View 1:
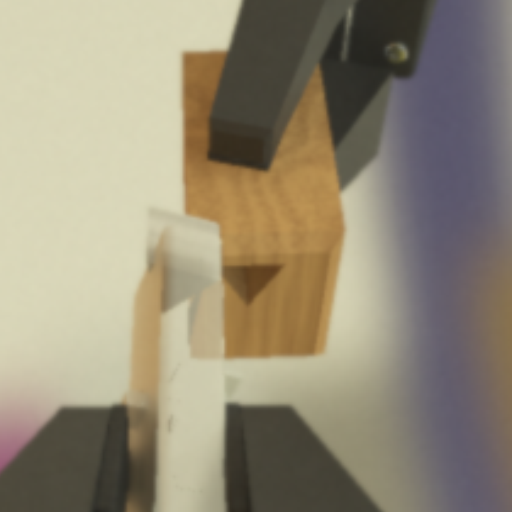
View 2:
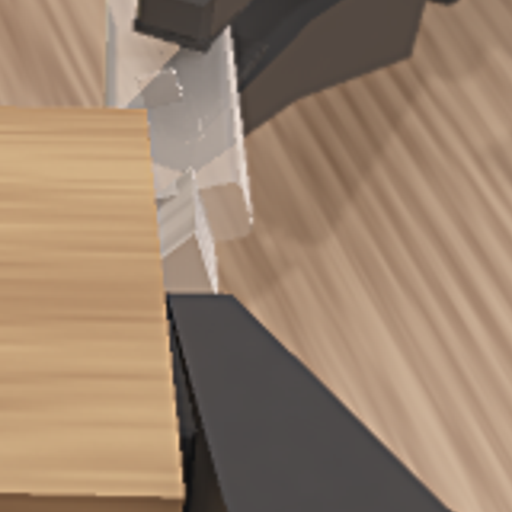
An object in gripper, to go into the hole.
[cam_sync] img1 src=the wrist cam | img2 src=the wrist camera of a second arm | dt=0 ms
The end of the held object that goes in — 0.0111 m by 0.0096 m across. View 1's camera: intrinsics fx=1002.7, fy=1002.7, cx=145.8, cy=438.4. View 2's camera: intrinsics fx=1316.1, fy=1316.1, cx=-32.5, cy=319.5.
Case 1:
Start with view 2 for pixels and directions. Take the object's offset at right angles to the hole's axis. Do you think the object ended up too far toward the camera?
No
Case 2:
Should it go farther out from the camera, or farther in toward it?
Farther in toward the camera, 13.4 mm.
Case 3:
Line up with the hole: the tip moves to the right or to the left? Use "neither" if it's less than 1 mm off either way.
Left
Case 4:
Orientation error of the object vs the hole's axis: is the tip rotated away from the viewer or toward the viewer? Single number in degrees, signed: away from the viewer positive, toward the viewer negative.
-2
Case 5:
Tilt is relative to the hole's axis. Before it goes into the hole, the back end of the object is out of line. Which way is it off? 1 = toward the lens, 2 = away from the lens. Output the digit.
2
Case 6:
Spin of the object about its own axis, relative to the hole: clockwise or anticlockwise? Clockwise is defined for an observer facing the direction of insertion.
Clockwise
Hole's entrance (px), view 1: [249, 279]
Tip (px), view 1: [176, 228]
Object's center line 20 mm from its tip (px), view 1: [175, 327]
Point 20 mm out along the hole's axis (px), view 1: [257, 377]
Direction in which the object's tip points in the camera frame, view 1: [0.03, -0.81, 0.58]
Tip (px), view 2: [180, 273]
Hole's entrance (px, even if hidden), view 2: [56, 208]
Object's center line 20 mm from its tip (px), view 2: [174, 167]
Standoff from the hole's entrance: 2.6 mm
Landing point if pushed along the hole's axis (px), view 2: [181, 288]
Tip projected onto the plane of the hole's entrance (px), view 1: [176, 216]
